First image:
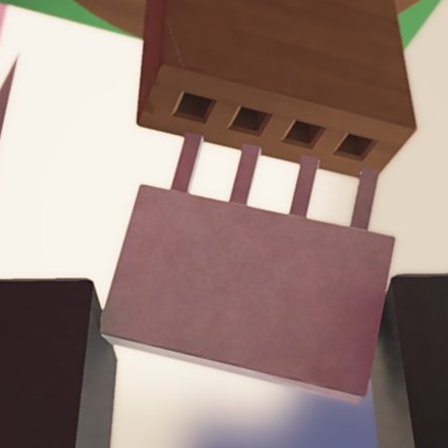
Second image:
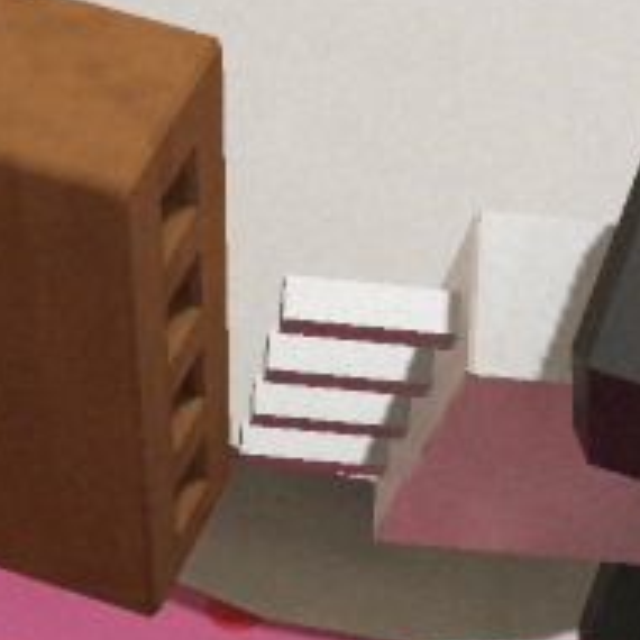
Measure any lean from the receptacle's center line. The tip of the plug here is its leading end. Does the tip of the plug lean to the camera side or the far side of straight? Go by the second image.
It leans to the camera side, by 19°.
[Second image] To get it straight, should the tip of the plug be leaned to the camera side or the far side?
Lean it 19° to the far side.
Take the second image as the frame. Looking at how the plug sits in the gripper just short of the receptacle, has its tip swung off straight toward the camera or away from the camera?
Its tip has swung 19° toward the camera.
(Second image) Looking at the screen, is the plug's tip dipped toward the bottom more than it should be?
Yes
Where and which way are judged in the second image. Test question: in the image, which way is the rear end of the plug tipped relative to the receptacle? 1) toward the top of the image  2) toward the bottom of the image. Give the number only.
1
